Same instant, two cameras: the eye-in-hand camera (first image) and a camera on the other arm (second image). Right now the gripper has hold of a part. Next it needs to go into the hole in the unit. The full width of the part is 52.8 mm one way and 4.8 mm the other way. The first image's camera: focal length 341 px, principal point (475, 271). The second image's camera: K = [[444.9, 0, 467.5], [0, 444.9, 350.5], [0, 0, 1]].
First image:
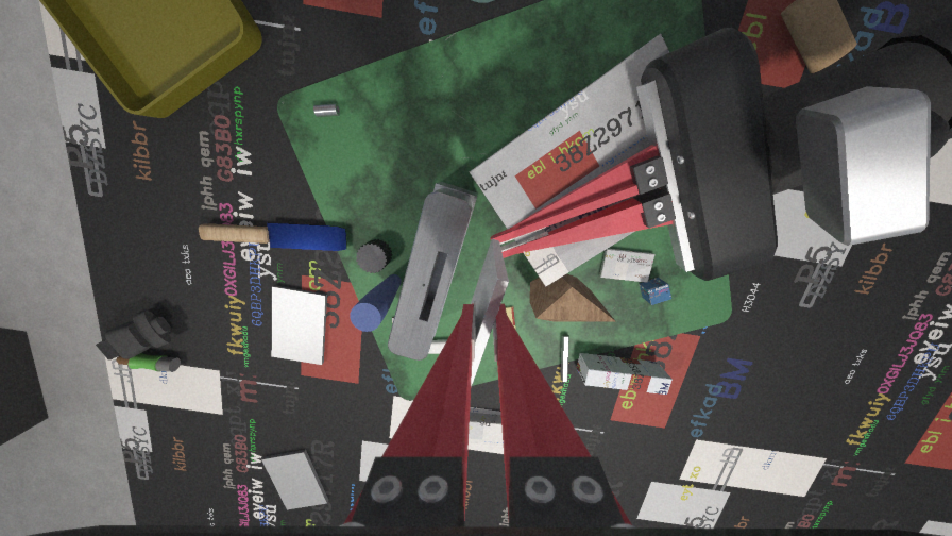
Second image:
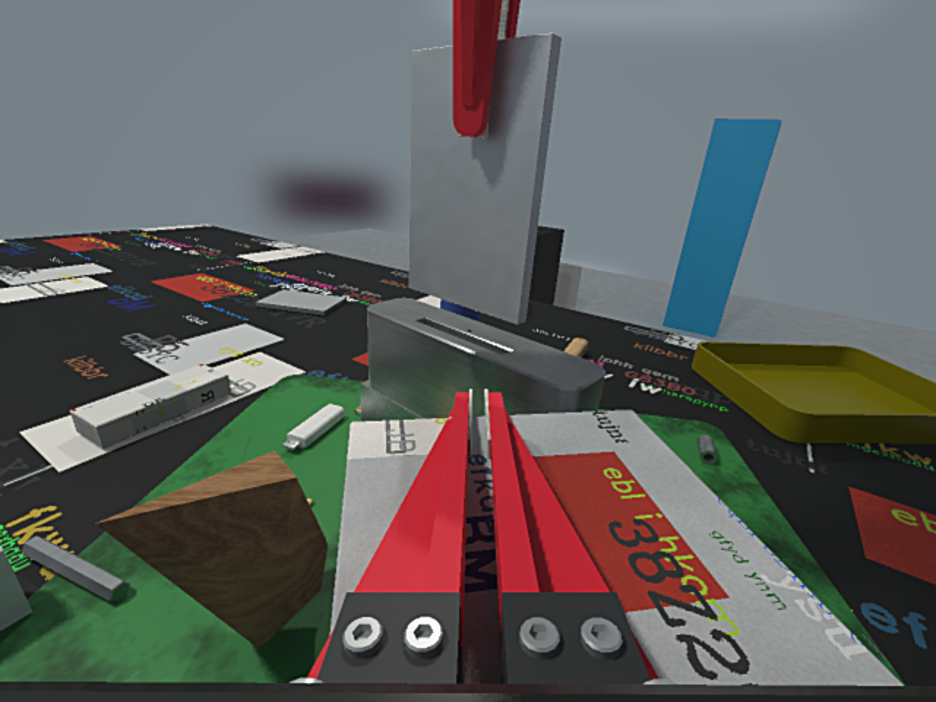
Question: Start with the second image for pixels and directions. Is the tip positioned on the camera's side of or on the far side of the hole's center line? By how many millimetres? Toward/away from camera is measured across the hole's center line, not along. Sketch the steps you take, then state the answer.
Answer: The second image: tip at (462, 303), hole at (460, 334)
The first image: tip at (482, 278), hole at (432, 287)
Let g be the gap along the axis, d the offset away from the second image's camera, and s the offset to the right in the second image
s ≈ 0.1 mm
In the second image it looks 11.2 mm out along the axis: 0.93 g + 0.36 d = 11.2
In the first image it looks 27.0 mm across the axis (right is positive): -0.68 d - 0.73 s = 27.0
Solving: g = 27.5 mm, d = -39.8 mm
Answer: 39.8 mm to the camera's side

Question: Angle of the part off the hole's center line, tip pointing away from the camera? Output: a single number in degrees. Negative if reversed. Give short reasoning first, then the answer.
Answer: If it were straight, the part would be seen about 73° from end-on
It's seen about 73° from end-on
Its tail end leans 73 - 73 = 0°
Answer: 0

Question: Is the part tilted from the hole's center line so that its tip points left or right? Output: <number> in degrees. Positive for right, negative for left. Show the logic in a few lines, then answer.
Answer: Tip at (462, 303)
50 mm back along its center line: (472, 154)
If it were straight, that would be at (471, 153)
The difference has a component of 0.4 px right
At about 3.13 px/mm, that's 0.4 / 3.13 = 0.1 mm
Its tail end leans asin(0.1 / 50) = 0° that way
Answer: 0

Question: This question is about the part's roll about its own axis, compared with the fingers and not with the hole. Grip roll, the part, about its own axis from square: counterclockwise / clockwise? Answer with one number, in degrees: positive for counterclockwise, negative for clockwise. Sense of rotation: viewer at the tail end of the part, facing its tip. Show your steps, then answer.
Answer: Across its tip, its midline runs from (413, 287) to (521, 323)
Square in the fingers, that would run from (399, 291) to (532, 317)
So it's rolled about 18° clockwise
Answer: -18
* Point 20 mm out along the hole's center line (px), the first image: (428, 297)
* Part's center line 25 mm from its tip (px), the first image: (482, 292)
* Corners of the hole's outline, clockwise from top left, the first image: (438, 251), (447, 254), (427, 321), (418, 319)
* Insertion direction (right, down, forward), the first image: [0.02, -0.29, 0.96]
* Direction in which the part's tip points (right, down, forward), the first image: [0.02, -0.29, 0.96]
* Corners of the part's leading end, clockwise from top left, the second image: (408, 288), (417, 286), (525, 321), (517, 325)
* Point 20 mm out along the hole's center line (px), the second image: (462, 293)
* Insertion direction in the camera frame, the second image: [-0.06, 0.92, 0.40]
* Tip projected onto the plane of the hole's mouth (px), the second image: (458, 371)
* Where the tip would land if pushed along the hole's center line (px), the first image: (482, 266)

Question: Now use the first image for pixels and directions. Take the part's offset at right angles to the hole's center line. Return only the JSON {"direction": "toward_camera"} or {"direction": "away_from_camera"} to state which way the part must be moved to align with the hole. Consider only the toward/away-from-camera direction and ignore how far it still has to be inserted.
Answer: {"direction": "away_from_camera"}

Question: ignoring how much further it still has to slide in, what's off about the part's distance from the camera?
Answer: it's too close
